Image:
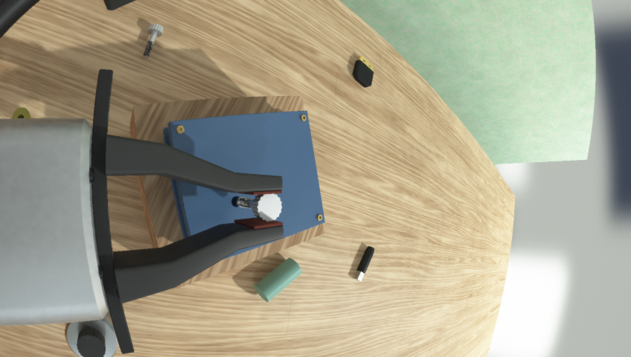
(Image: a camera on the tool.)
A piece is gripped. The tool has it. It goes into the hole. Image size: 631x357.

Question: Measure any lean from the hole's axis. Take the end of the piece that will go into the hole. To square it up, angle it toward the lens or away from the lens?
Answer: Away from the lens
